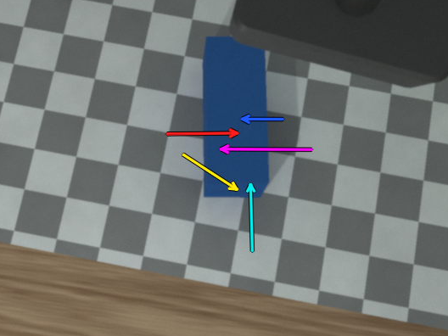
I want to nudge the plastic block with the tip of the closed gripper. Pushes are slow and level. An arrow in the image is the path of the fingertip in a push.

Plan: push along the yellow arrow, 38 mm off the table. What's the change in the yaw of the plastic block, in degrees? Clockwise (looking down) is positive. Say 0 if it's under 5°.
-19
